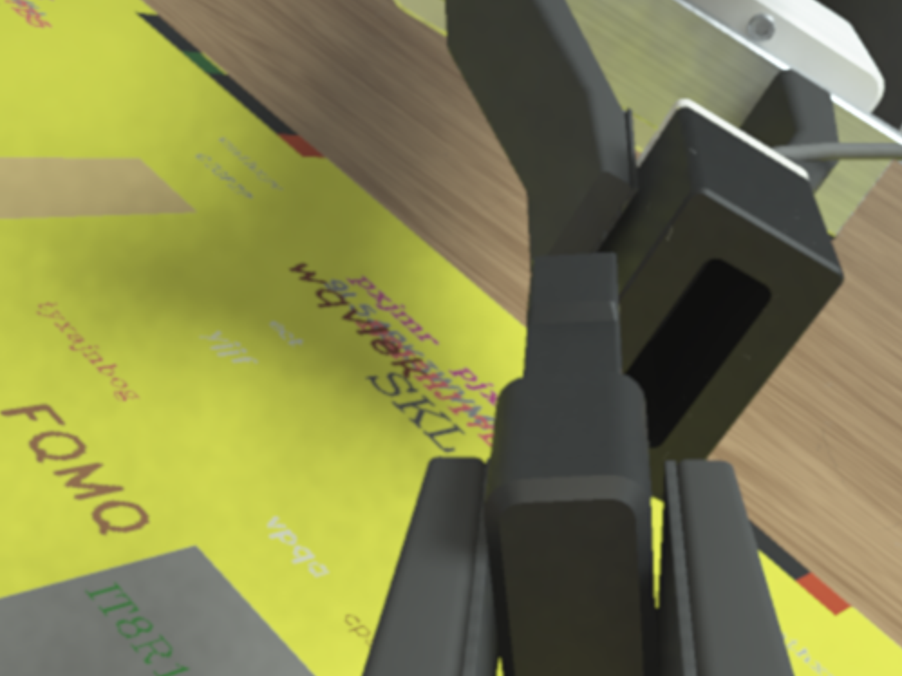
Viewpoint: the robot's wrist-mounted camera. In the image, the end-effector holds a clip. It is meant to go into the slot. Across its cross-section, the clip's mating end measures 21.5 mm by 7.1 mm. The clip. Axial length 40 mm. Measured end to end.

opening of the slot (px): (682, 357)
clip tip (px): (580, 355)
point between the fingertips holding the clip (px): (579, 557)
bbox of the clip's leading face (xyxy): [531, 252, 625, 451]
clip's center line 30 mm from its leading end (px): (578, 562)
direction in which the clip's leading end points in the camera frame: [0.01, -0.51, 0.86]
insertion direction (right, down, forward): [0.01, -0.50, 0.87]
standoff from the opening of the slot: 19.9 mm
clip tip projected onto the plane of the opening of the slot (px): (581, 263)

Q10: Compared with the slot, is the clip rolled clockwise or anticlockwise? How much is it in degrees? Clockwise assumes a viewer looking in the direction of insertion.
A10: anticlockwise, 34.8°

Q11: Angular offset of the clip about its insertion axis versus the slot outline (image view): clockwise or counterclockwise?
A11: counterclockwise

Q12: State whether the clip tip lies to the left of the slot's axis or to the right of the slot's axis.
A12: left

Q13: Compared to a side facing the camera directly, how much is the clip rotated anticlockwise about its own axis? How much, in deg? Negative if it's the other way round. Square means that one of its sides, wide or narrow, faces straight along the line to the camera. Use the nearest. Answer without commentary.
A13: 3.8

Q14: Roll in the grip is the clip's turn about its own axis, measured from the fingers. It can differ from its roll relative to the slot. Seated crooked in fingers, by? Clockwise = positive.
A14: -4.2°

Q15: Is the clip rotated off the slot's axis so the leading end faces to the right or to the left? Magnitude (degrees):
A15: left, 0.1°

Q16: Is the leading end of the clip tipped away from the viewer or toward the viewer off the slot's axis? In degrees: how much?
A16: toward, 0.7°

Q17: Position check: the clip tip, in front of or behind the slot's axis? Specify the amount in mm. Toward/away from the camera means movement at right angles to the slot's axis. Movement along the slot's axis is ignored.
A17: in front, 11.2 mm

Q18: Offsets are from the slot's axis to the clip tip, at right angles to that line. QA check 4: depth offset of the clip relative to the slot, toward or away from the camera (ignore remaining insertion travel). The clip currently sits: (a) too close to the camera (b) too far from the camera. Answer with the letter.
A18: a
